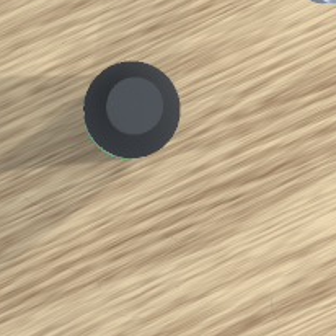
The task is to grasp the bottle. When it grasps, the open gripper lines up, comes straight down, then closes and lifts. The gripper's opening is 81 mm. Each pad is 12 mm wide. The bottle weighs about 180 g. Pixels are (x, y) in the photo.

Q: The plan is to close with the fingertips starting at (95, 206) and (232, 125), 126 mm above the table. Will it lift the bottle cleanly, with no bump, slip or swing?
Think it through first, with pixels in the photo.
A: Way in: clear.
Between the pads: nothing. They close 14 mm to the side of it.
Answer: No.
